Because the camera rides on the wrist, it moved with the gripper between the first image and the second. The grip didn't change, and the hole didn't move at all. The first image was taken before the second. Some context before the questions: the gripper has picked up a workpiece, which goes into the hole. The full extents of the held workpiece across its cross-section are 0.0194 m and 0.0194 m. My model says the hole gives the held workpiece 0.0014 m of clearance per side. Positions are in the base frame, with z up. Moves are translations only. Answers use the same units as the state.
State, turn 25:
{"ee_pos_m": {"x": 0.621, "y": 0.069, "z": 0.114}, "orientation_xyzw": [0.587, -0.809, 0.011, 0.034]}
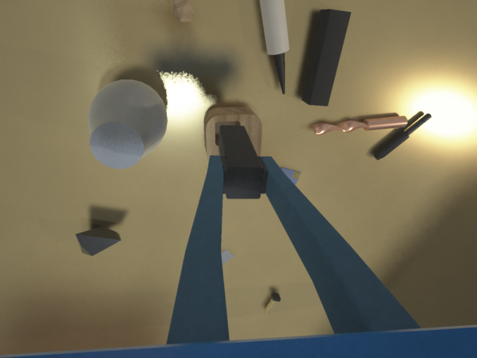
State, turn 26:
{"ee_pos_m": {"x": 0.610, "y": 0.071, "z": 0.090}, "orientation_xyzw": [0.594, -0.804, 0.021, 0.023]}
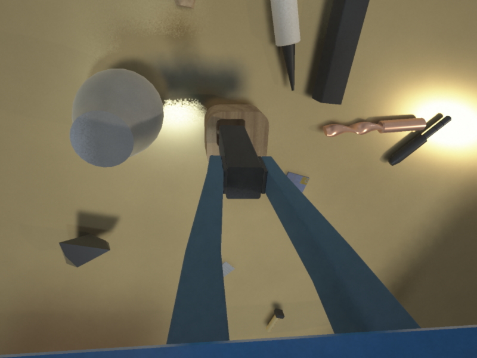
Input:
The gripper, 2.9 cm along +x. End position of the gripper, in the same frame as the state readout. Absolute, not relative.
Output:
{"x": 0.639, "y": 0.071, "z": 0.090}
